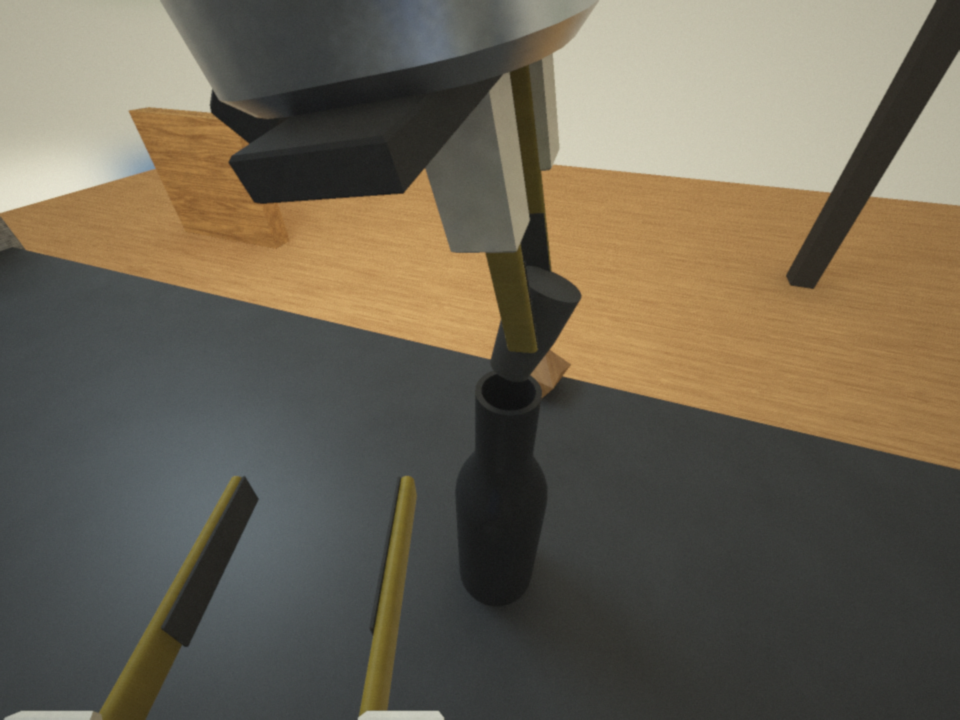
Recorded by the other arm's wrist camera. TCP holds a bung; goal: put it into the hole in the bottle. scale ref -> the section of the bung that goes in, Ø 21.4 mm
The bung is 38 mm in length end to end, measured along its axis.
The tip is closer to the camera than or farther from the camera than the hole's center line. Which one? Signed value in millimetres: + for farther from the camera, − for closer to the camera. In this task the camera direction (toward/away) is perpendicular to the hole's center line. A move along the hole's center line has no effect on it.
0
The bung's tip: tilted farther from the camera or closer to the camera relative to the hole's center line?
Closer
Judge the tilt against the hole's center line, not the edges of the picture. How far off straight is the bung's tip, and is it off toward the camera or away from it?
5°, toward the camera
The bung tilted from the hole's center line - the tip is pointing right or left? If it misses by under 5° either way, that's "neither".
Left
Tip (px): (509, 367)
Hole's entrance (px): (508, 390)
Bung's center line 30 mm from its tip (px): (541, 302)
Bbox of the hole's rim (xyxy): [481, 372, 535, 410]
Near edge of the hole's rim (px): (507, 410)
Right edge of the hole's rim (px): (535, 392)
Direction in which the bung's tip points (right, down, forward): [-0.32, 0.76, 0.57]
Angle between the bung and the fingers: 33°
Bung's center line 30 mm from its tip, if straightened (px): (514, 300)
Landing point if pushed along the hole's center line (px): (508, 390)
